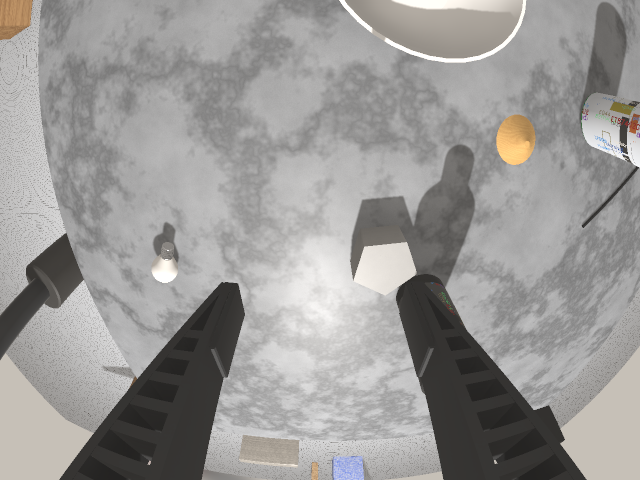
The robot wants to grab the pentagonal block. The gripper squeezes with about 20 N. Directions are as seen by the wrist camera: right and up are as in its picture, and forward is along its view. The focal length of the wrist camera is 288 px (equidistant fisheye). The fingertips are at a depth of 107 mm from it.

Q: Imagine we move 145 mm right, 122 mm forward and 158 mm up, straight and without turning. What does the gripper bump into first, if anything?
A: The table

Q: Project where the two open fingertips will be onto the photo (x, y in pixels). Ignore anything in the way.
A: (442, 95) and (496, 105)

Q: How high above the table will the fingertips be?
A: -19 mm
